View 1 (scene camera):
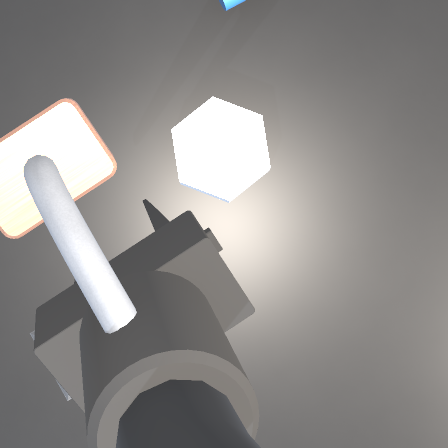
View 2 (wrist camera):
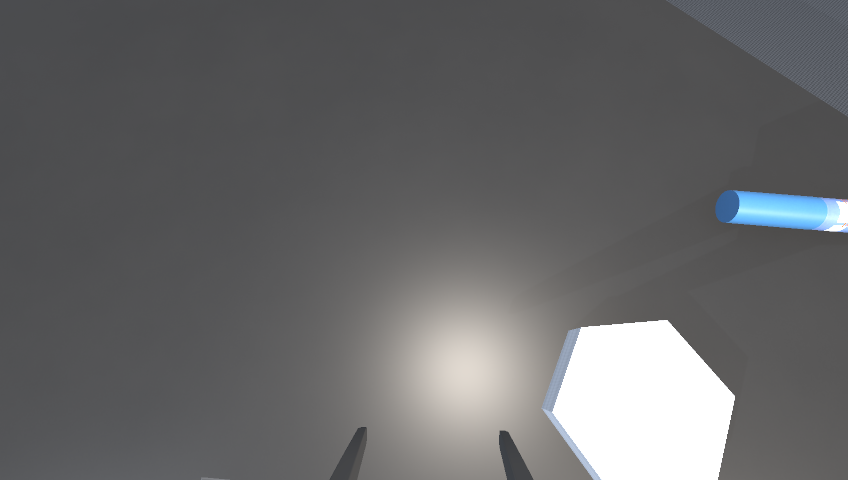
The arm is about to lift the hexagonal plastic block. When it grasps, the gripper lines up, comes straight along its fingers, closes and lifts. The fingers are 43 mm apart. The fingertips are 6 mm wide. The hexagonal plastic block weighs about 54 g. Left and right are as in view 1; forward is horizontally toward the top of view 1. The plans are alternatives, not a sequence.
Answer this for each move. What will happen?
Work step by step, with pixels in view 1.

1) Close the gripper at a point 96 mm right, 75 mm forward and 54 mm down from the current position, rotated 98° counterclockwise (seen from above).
Open fingertips: (240, 102) and (278, 146)
Their height above the table: -4 mm
Way in: a finger hits the table at (285, 143).
Answer: A finger hits the table on the way in.

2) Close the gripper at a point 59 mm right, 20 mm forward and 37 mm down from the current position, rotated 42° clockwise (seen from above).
Open fingertips: (179, 192) and (239, 201)
Their height above the table: 12 mm
Way in: clear.
The fingers overlap it by 4 mm from their tips.
They only catch its edge, so the first finger pushes it aside.
Answer: A finger catches its edge, and pushes it aside.
